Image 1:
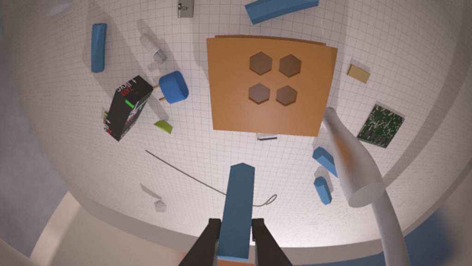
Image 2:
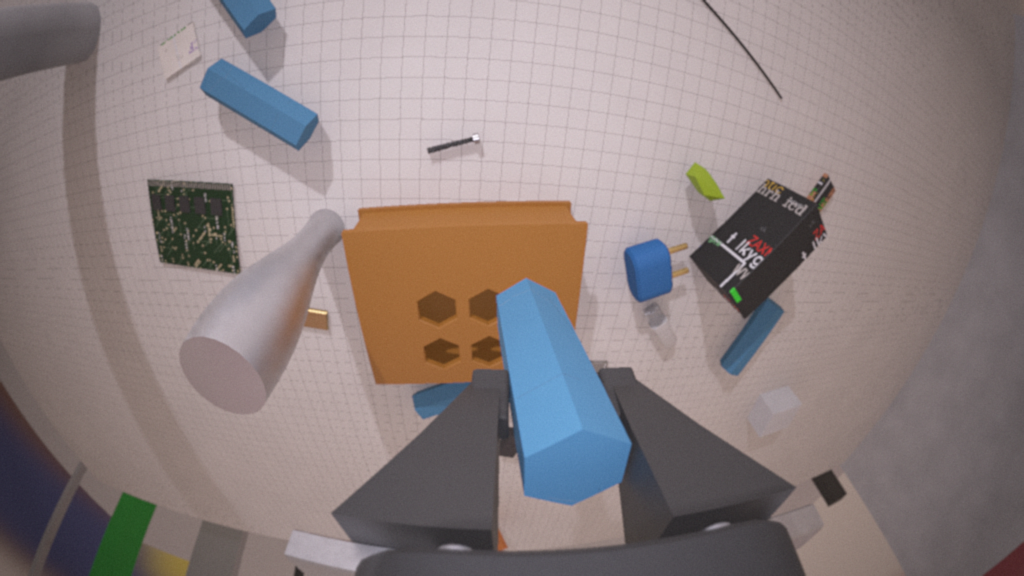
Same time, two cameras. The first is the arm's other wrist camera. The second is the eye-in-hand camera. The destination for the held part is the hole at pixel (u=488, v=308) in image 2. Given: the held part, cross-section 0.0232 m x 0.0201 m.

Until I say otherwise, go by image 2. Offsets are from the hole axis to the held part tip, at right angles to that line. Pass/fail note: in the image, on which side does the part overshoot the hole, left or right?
Right

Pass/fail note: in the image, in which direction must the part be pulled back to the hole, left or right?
Left

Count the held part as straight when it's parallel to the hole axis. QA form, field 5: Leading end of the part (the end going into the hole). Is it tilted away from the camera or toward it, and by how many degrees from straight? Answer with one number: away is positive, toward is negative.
8°

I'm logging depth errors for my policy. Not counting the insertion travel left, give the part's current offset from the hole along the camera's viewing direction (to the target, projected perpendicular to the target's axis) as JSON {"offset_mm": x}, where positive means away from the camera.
{"offset_mm": -39.6}
